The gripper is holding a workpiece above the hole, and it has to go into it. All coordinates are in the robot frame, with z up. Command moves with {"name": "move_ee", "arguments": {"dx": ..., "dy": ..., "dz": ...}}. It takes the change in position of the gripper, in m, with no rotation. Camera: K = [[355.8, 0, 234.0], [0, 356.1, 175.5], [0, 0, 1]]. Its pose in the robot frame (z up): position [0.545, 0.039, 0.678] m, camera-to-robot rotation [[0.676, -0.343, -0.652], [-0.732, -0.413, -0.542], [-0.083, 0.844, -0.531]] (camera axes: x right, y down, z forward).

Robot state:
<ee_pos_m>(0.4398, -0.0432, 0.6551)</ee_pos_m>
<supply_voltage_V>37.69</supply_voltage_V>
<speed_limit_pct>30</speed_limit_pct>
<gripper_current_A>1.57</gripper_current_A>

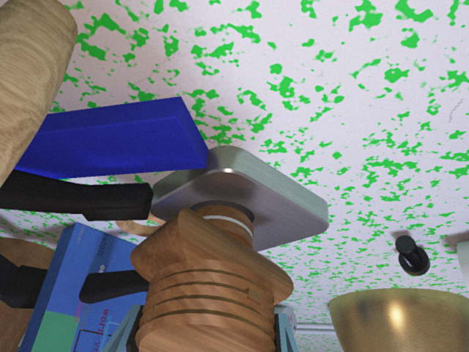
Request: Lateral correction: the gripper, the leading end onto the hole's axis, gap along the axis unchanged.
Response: {"name": "move_ee", "arguments": {"dx": -0.0044, "dy": -0.0040, "dz": 0.0000}}
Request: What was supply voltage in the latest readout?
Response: 37.69 V
